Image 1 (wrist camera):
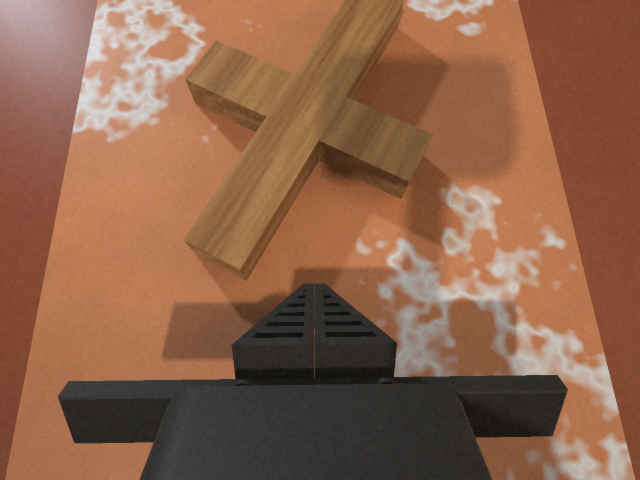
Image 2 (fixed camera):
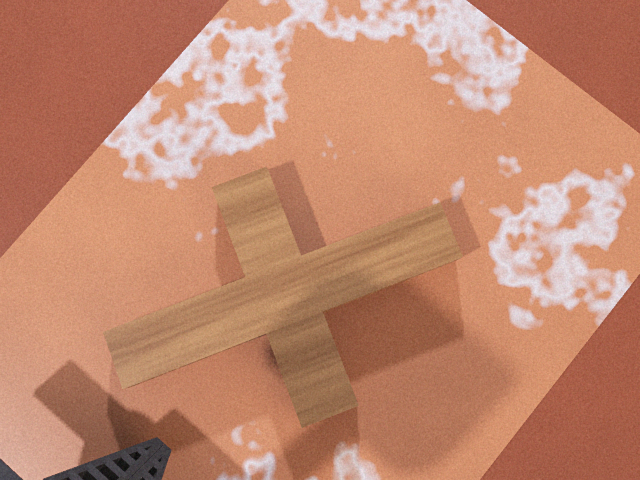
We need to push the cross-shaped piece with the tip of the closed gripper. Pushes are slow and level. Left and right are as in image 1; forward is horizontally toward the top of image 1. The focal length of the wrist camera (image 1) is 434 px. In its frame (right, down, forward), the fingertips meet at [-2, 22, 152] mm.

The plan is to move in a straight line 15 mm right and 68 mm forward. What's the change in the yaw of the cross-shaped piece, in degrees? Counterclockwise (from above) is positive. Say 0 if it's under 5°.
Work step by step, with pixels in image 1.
The push goes from [314, 302] to [351, 135].
In image 1, it goes mostly up.
The center of mass is at [306, 118].
The push's line passes right of the center of mass.
Pushing up, right of the center of mass, turns it counterclockwise.
Answer: 15

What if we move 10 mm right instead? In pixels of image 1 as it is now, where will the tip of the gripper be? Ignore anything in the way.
[342, 302]
